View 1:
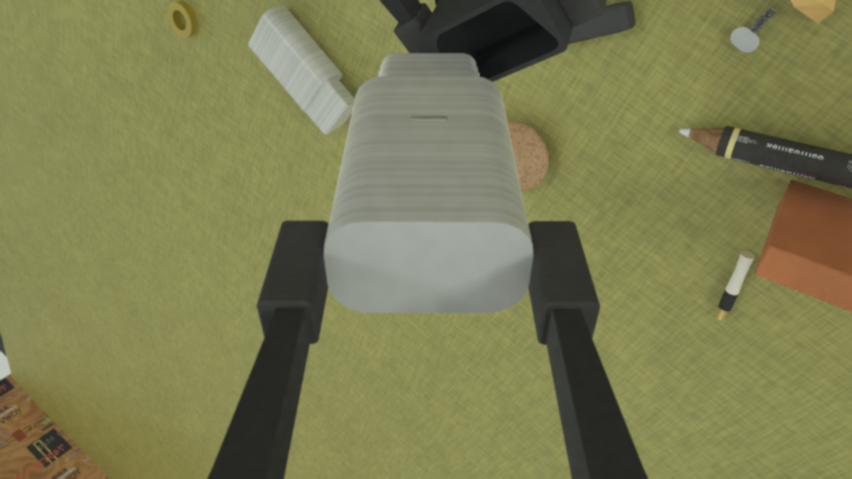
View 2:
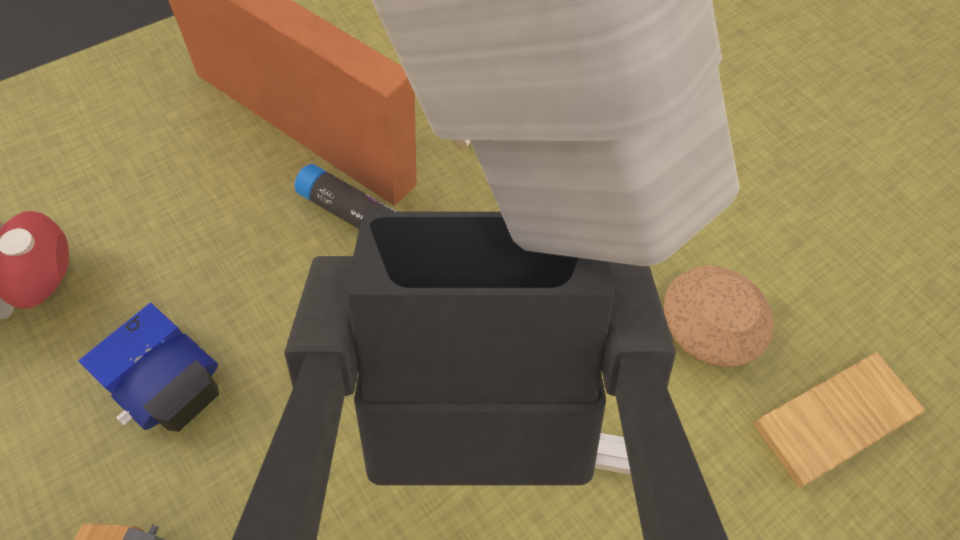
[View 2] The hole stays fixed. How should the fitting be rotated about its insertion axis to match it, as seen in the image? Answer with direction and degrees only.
counterclockwise 35.2 degrees

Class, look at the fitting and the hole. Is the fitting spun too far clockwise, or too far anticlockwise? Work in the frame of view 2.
clockwise

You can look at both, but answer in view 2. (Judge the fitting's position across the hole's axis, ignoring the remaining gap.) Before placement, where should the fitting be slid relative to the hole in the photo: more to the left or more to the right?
It should be slid more to the left.

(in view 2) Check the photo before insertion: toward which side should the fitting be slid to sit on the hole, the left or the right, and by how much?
The left, 19.4 mm

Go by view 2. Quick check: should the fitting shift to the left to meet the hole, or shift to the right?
It should shift to the left.

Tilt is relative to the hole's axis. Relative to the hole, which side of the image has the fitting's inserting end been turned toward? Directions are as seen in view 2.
Right

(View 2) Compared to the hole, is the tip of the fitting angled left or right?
Right.
